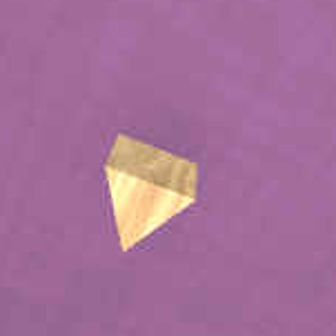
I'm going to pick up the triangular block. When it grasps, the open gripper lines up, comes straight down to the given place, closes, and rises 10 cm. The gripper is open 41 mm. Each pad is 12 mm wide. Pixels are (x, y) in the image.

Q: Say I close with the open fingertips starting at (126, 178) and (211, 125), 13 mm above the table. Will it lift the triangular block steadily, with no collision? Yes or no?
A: No
